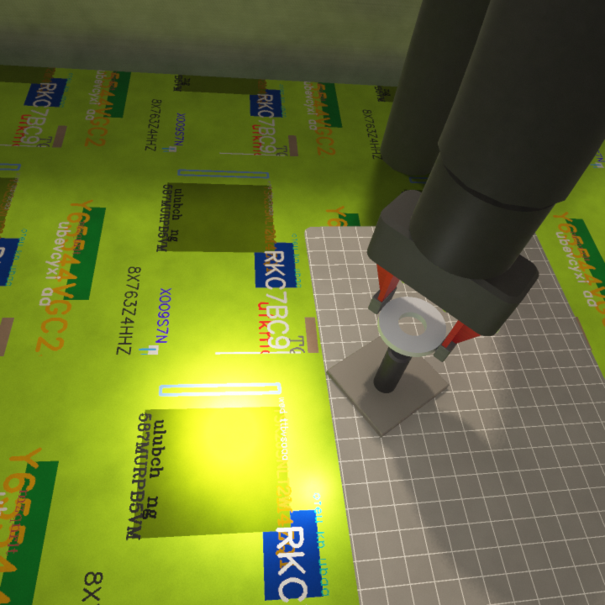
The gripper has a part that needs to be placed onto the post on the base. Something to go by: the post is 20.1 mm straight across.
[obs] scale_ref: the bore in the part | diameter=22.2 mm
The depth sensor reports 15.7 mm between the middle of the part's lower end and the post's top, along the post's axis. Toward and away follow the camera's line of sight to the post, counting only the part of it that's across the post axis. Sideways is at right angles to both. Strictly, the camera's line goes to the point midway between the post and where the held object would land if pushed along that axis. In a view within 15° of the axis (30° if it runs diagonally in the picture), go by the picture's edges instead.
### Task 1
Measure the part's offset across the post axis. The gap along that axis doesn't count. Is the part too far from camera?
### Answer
Yes

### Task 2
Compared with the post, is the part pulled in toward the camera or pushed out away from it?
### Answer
Pushed out

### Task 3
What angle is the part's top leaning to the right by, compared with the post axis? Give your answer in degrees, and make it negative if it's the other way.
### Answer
-2

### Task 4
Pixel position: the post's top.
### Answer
(400, 350)

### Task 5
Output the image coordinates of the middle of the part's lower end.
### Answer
(410, 328)

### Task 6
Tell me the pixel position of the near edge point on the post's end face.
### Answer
(397, 358)

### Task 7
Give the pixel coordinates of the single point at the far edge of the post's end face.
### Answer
(404, 343)

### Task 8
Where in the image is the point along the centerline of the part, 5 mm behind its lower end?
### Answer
(412, 324)

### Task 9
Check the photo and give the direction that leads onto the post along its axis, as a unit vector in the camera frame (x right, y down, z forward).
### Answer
[-0.11, 0.58, 0.81]

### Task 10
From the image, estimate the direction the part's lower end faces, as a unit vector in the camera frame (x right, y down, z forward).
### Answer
[-0.07, 0.60, 0.80]

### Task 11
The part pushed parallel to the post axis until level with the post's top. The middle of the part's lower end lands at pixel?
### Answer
(405, 338)
